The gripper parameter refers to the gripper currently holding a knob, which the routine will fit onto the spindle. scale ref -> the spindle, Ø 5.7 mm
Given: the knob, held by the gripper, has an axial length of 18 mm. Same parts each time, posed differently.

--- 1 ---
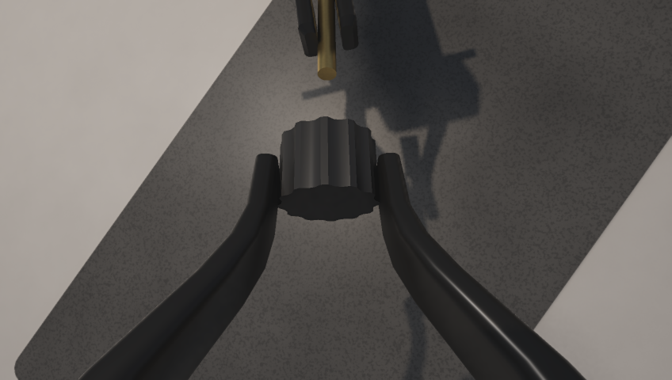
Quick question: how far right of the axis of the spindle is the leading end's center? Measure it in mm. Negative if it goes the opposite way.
0.0
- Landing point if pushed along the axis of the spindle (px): (327, 74)
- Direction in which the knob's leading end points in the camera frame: [-0.02, -0.92, 0.40]
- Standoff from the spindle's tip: 24.1 mm

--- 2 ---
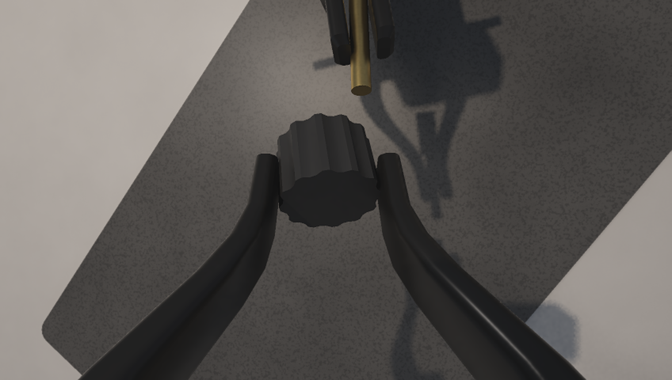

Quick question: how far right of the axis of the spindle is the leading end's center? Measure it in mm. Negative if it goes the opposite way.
-11.0
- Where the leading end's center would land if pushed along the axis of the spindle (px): (322, 97)
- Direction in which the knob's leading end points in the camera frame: [-0.13, -0.81, 0.57]
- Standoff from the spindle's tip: 15.5 mm

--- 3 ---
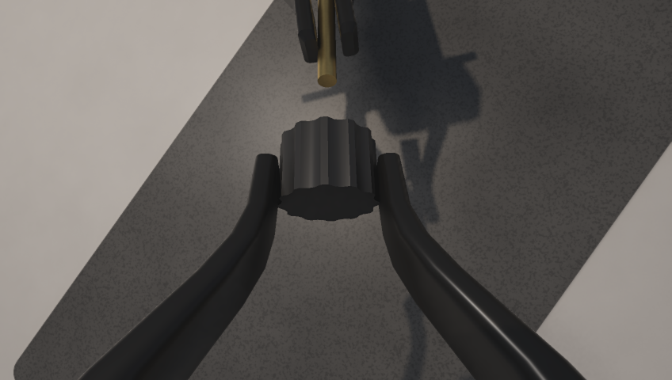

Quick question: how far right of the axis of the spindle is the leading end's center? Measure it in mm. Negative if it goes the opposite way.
0.0
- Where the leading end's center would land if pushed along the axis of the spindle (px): (327, 81)
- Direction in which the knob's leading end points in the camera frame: [-0.02, -0.92, 0.40]
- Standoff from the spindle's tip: 21.4 mm

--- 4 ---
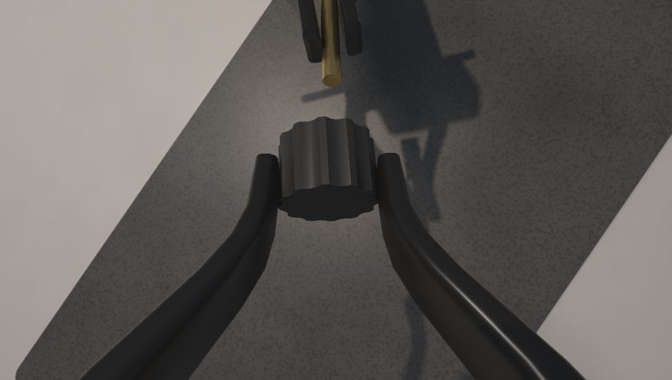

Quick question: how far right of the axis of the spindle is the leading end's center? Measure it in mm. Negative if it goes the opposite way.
-2.4
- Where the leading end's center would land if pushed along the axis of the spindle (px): (324, 80)
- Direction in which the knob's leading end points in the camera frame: [-0.06, -0.92, 0.40]
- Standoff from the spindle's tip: 21.6 mm

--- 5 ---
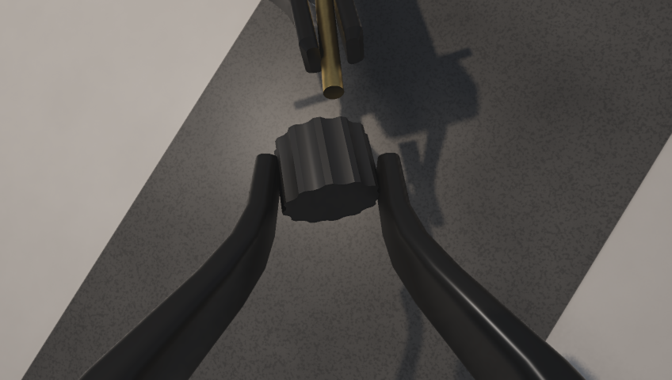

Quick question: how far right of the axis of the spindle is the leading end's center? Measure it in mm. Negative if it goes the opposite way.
-4.6
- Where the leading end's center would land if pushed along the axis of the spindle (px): (318, 107)
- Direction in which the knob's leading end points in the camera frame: [-0.18, -0.90, 0.39]
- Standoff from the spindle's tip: 12.1 mm

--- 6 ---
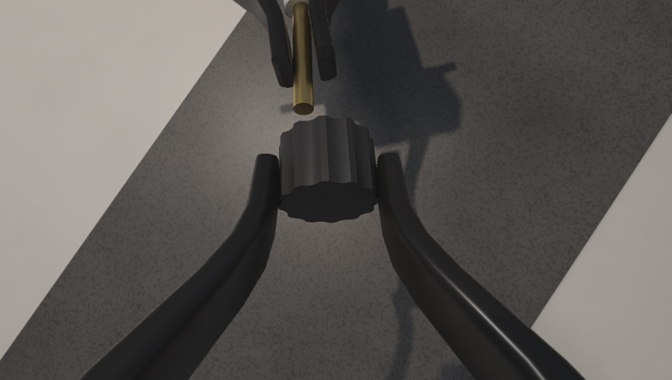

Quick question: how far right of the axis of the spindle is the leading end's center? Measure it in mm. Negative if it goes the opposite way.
5.8
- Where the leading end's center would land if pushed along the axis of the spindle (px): (324, 114)
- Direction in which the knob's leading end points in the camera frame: [-0.06, -0.90, 0.44]
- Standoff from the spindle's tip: 10.0 mm

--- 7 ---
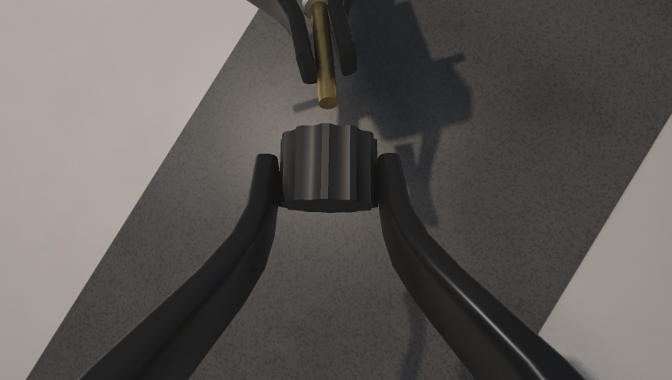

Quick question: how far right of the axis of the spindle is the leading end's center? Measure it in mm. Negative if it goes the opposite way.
-0.9
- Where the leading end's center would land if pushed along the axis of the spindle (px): (324, 97)
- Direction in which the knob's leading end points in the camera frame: [0.01, -0.98, 0.19]
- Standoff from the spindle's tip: 14.3 mm

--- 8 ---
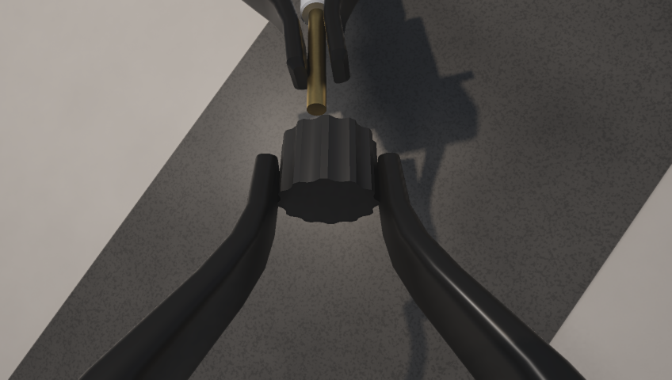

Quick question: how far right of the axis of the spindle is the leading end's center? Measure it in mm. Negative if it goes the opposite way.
3.5
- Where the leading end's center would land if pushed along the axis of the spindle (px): (328, 111)
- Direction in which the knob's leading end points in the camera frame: [0.01, -0.88, 0.47]
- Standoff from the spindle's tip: 11.4 mm
